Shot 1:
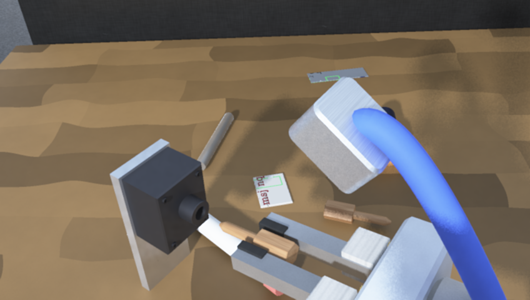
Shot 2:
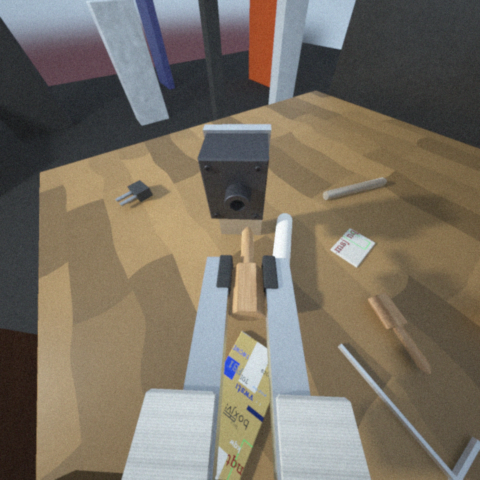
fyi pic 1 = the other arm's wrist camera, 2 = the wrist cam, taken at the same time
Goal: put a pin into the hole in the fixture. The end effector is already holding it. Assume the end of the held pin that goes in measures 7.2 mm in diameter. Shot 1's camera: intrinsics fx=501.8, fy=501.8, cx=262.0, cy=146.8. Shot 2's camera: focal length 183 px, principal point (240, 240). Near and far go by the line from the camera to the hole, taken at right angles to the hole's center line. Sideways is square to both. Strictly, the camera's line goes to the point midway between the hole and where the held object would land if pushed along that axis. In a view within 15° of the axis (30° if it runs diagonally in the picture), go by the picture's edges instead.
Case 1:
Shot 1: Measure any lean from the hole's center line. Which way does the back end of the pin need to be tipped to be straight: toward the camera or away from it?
The back end needs to be tipped away from the camera.
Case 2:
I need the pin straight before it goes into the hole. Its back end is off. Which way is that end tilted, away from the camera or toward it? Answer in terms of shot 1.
Toward the camera.
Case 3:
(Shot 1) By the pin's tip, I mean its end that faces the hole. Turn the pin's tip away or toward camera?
toward
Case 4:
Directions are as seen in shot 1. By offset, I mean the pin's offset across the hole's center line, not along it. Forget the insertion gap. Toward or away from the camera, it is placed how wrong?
Too far away from the camera
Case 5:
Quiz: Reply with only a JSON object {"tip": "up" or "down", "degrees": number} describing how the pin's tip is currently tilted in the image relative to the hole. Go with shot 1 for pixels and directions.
{"tip": "down", "degrees": 4}
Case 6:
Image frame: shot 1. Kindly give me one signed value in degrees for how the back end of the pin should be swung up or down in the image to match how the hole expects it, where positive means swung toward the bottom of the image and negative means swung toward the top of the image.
+4°
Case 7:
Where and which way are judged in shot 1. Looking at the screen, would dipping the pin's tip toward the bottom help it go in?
No
